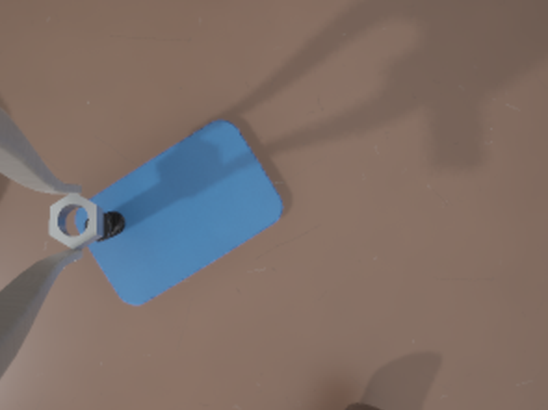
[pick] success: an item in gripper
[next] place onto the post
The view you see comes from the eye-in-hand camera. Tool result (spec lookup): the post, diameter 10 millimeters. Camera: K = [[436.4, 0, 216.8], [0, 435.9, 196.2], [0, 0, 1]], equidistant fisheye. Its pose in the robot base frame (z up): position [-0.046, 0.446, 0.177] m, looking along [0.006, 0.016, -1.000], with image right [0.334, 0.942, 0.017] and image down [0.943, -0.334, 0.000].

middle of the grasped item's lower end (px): (80, 223)
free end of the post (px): (97, 227)
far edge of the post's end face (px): (84, 230)
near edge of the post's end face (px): (110, 224)
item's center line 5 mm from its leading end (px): (76, 221)
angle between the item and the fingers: 10 degrees
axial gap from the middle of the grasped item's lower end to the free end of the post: 2.6 mm
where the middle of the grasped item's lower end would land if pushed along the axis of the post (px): (82, 222)
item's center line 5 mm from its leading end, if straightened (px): (75, 224)
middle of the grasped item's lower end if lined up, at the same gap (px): (95, 228)
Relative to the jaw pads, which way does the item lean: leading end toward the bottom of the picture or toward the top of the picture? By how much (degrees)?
down, 10 degrees
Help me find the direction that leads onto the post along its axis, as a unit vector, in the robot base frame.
[0.00, 0.00, -1.00]
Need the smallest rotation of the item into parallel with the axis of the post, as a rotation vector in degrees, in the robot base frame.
[3, 9, 0]
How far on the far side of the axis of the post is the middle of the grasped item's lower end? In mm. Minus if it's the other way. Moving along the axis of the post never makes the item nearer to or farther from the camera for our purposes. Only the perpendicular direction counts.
4.7
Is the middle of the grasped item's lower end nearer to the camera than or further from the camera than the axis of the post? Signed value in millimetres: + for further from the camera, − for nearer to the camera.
4.7
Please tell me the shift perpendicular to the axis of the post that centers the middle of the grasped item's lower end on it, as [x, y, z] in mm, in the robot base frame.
[3.4, 4.4, 0.0]
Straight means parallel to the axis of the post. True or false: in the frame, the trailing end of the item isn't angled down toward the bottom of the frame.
True
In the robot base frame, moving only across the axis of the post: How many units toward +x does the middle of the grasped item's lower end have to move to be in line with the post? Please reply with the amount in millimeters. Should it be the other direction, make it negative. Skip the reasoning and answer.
3.4
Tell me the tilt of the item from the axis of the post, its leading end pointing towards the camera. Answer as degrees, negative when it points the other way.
-2
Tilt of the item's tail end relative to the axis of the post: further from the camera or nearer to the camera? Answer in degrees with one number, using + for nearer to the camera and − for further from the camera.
2
